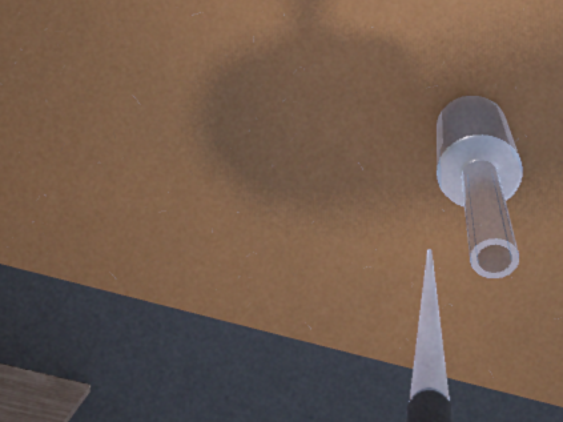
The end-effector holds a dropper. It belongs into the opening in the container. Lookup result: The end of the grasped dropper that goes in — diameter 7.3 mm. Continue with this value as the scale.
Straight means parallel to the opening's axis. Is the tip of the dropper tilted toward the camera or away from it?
away
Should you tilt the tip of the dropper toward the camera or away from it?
toward
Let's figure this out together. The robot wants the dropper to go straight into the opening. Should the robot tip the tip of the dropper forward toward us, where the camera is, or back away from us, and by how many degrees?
Forward toward us, 17 degrees.
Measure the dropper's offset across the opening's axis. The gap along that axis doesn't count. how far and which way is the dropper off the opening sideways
22.6 mm left
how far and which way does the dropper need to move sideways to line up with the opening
22.6 mm right
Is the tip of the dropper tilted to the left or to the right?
The tip is tilted to the left.
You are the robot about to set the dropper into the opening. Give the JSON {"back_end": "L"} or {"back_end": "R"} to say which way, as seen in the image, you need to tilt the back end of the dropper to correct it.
{"back_end": "L"}
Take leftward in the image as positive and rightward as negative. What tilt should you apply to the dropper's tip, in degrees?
-2°
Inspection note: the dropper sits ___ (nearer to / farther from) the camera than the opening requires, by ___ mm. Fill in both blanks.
Nearer to, 37.4 mm
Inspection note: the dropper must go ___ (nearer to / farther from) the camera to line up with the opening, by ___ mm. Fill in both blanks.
Farther from, 37.4 mm
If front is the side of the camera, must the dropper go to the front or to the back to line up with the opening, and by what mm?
To the back, 37.4 mm.
